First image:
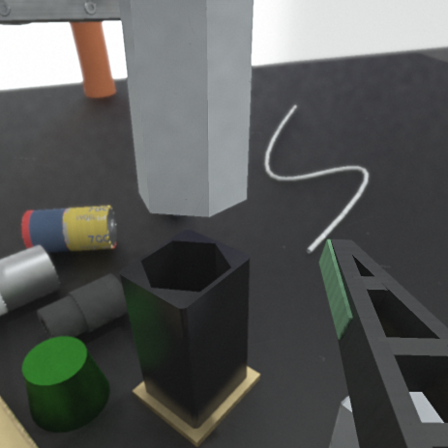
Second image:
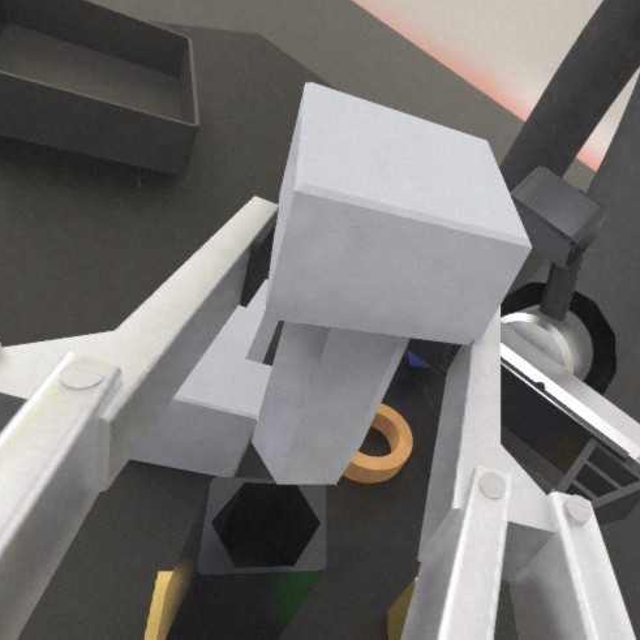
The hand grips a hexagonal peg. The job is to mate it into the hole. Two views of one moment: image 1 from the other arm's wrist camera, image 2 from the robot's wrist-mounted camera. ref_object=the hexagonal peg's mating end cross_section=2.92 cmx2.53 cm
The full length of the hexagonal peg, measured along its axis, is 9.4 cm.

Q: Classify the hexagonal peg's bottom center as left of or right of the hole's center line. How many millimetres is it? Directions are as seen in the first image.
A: 3.5 mm right
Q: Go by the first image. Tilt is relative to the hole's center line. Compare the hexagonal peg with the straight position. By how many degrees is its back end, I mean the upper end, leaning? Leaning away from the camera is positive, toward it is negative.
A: +6°
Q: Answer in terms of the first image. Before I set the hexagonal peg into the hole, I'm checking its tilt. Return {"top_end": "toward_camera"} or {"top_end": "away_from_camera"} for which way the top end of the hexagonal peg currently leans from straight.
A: {"top_end": "away_from_camera"}
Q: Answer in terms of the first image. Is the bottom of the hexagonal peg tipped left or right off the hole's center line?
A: left
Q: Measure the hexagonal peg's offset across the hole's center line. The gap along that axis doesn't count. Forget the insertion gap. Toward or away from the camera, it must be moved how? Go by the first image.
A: Away from the camera
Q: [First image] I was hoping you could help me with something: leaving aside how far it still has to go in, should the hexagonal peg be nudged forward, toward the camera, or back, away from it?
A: back
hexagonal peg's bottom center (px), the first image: (191, 196)
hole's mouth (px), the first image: (185, 264)
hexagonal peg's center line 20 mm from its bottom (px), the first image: (188, 116)
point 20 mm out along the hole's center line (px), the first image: (179, 208)
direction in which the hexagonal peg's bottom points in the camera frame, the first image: [0.02, 0.85, 0.53]
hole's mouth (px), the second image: (268, 522)
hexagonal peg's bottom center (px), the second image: (308, 443)
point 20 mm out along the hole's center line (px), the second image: (290, 482)
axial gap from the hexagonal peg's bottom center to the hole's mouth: 27.4 mm
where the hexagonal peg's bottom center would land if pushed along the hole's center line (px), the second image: (279, 499)
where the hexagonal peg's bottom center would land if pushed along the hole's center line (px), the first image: (197, 277)
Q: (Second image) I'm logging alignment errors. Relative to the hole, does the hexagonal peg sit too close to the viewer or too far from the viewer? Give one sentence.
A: It sits too far from the viewer.
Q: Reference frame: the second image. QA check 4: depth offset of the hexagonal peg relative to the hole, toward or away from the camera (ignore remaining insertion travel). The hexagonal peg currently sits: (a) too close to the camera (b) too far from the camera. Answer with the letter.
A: b
